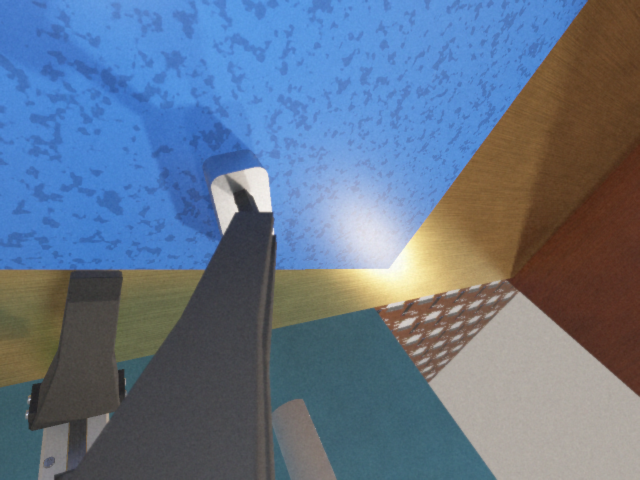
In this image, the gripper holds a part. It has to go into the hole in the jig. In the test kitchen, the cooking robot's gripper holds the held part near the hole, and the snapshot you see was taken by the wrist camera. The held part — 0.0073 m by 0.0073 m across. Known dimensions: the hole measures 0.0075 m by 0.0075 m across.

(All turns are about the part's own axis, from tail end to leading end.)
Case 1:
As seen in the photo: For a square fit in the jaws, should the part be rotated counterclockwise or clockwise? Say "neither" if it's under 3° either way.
Clockwise
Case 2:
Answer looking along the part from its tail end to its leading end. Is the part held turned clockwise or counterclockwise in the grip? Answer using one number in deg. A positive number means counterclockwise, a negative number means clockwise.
31
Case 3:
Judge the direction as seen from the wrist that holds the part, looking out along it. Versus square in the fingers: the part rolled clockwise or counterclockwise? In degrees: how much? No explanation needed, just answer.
31° counterclockwise
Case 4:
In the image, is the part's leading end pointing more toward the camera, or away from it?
Away
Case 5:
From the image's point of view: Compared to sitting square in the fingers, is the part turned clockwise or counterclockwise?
Counterclockwise
